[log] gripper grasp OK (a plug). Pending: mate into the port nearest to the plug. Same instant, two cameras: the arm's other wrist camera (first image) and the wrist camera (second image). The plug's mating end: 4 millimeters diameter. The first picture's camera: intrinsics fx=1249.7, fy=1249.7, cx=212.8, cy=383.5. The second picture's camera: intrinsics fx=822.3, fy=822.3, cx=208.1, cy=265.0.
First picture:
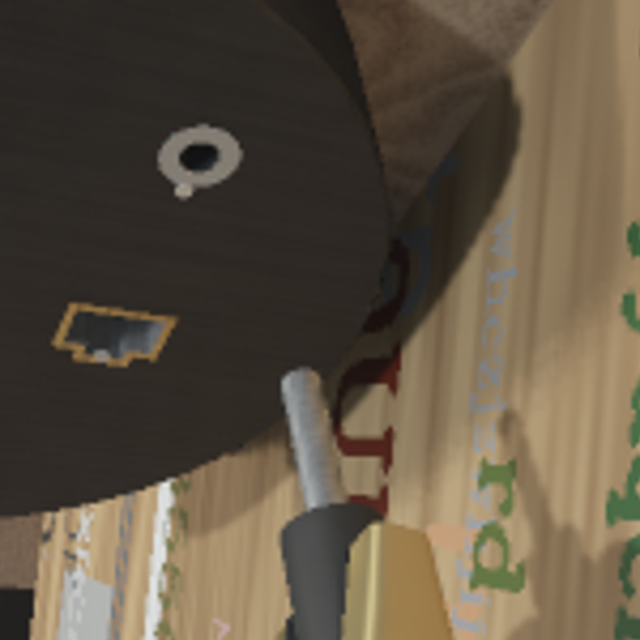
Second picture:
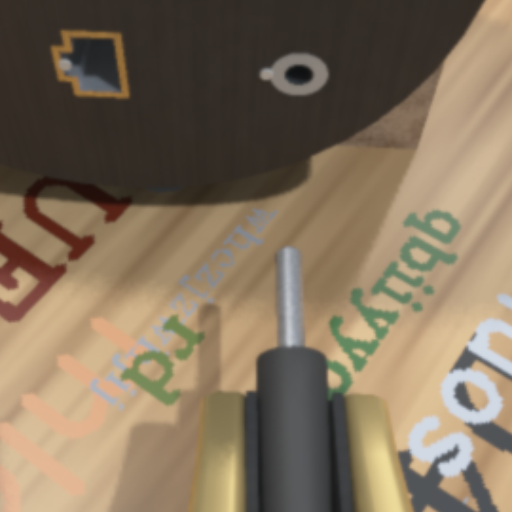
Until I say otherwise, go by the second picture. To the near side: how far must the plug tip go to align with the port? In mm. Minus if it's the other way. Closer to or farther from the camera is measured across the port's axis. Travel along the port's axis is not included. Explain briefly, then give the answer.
The second picture: tip at (288, 251), port at (298, 74)
The first picture: tip at (300, 377), port at (199, 157)
Let g be the gap along the axis, d the offset away from the second picture's camera, and s the offset to the right in the second picture
s ≈ -0.9 mm
In the second picture it looks 25.8 mm out along the axis: 0.71 g + 0.7 d = 25.8
In the first picture it looks 7.1 mm across the axis (right is positive): 0.93 d + 0.38 s = 7.1
Solving: g = 28.4 mm, d = 8.0 mm
Answer: 8.0
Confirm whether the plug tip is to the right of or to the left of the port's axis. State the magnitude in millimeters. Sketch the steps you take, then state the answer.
Tip at (288, 251), port at (298, 74)
Gap along the axis ≈ 28.4 mm
Pushed straight in, it lands at (292, 109)
Its miss has a component of 5.3 px left
Scale that way ≈ 6.13 px/mm
Offset = 5.3 / 6.13 = 0.9 mm
Answer: 0.9 mm left
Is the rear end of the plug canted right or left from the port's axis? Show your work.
Tip at (288, 251)
30 mm back along its center line: (293, 444)
If it were straight, that would be at (282, 443)
The difference has a component of 11.0 px right
At about 7.66 px/mm, that's 11.0 / 7.66 = 1.4 mm
Its rear end leans asin(1.4 / 30) = 3° that way, so its tip points left
Answer: Right
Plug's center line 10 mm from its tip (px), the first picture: (317, 459)
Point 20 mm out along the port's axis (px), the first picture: (218, 297)
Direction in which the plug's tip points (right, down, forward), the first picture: [-0.12, -0.79, 0.60]
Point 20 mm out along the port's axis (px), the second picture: (296, 174)
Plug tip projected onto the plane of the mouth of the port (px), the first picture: (264, 172)
